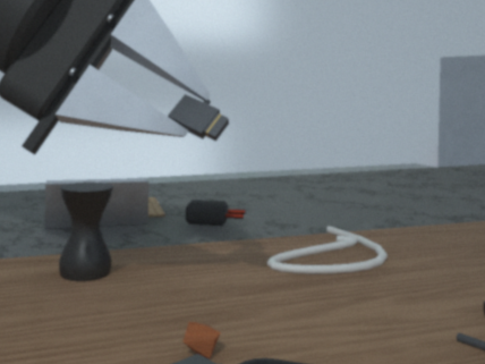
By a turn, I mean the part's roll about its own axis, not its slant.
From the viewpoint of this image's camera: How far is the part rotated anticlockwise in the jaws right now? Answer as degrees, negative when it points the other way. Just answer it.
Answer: -14
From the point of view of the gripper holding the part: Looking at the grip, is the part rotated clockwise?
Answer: No
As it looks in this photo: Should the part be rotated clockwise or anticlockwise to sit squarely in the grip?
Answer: Anticlockwise
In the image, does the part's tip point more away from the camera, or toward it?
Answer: Toward
